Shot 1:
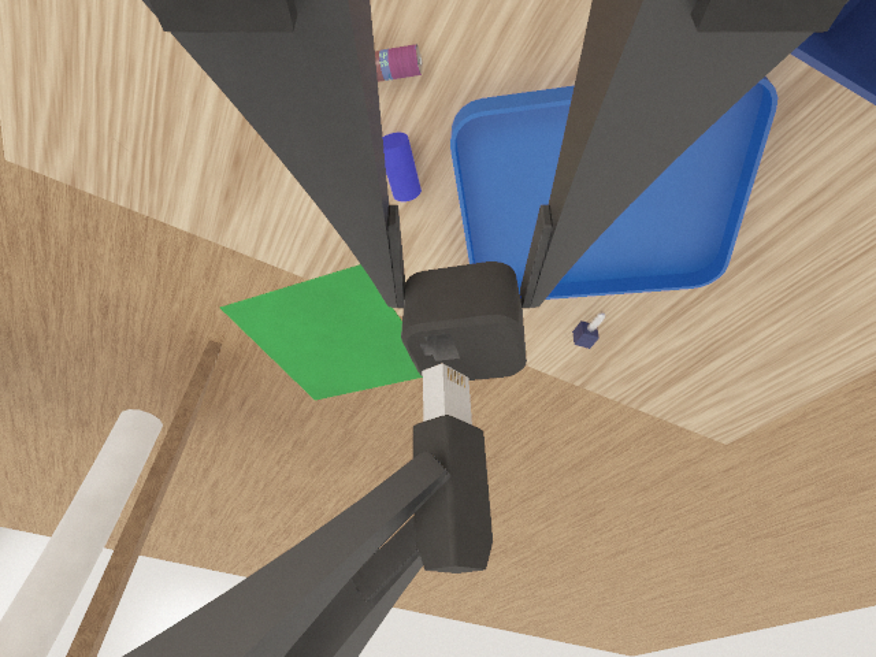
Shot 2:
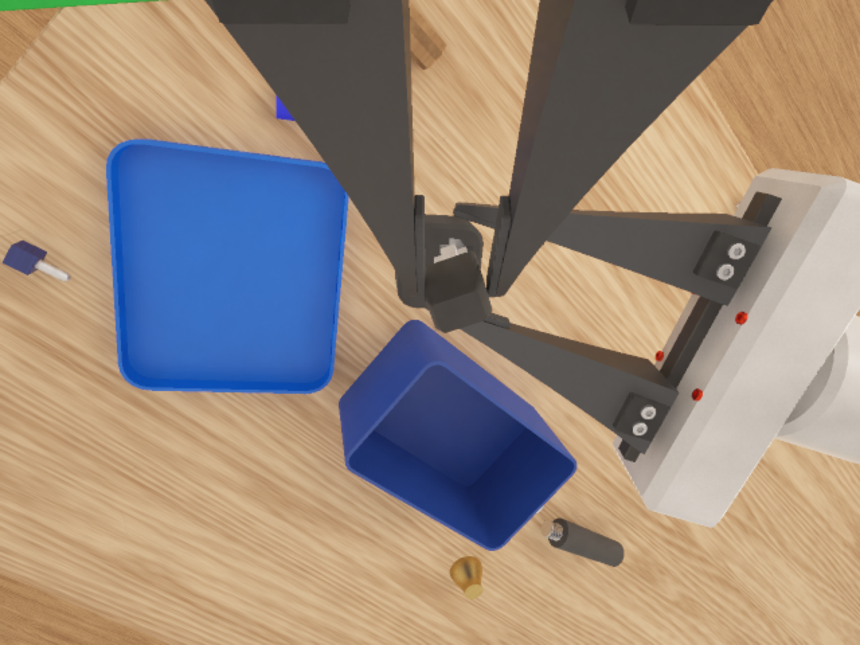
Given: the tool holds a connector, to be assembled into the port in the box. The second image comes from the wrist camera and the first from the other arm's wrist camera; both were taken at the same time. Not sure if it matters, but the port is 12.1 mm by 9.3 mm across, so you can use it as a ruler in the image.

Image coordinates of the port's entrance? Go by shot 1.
(442,347)

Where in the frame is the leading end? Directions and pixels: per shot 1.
(445,373)

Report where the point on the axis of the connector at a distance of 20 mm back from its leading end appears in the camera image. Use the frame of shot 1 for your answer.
(449,446)

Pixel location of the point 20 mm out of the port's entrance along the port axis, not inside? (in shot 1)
(441,414)

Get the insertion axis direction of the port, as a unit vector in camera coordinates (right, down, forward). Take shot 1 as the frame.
[0.03, -0.81, 0.58]

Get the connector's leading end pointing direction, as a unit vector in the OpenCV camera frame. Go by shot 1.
[-0.04, -0.86, 0.50]

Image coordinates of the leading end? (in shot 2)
(452,260)

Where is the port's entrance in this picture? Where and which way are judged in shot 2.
(455,254)

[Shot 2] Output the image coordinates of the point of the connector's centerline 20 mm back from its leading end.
(455,278)

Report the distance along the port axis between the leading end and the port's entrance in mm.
7 mm

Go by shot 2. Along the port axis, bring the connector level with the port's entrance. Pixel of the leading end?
(449,255)

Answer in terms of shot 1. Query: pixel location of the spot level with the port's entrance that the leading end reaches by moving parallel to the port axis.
(446,351)

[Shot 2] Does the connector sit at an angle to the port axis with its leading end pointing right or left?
Right

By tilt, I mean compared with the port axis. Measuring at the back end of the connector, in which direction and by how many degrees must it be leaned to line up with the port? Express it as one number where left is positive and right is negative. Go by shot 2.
-6°

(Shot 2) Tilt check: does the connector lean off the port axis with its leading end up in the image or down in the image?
Up

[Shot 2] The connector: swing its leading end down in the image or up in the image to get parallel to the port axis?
Down

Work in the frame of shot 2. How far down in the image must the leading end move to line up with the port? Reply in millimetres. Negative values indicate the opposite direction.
0

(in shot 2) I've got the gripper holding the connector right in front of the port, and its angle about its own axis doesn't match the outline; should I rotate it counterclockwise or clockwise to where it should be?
Rotate it 24° clockwise.

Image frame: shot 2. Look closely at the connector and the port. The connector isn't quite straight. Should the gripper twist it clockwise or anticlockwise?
clockwise

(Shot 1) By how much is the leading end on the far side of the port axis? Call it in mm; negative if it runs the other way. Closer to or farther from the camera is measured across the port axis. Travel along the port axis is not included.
+2

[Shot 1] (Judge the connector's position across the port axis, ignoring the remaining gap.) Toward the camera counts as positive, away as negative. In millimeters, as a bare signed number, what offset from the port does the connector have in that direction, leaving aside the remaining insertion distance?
-2
